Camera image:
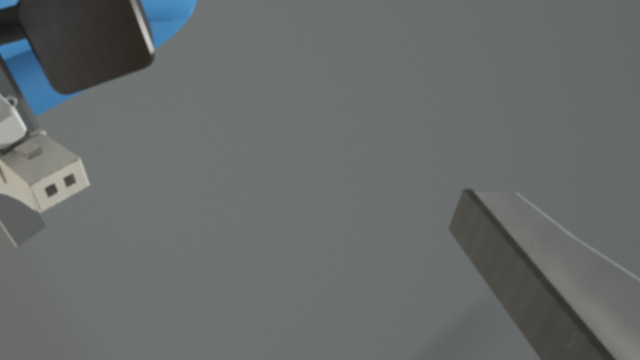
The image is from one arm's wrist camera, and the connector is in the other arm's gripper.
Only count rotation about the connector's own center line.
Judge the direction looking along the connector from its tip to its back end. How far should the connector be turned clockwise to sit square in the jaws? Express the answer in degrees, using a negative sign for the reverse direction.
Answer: -7.3
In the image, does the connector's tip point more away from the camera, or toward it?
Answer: Toward
